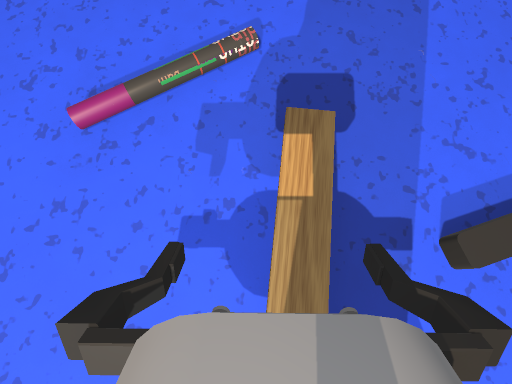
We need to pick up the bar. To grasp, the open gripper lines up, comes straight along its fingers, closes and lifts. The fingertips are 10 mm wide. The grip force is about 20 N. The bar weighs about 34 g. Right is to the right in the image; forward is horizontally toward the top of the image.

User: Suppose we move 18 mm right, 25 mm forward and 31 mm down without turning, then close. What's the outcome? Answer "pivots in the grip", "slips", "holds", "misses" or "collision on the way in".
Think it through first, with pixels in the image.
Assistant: Open fingertips: (230, 214) and (370, 215)
Their height above the table: 7 mm
Way in: clear.
The fingers overlap it by 11 mm from their tips.
Width at the pads: 33 mm
Once gripped, the pads press on it about 5° from head-on.
Weight: about 34 g
Center of mass: (302, 215)
The pads can hold that.
Answer: holds

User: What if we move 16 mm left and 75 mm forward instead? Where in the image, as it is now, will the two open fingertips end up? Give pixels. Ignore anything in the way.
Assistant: (166, 113) and (319, 114)

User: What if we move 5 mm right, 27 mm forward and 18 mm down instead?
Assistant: (205, 206) and (356, 207)
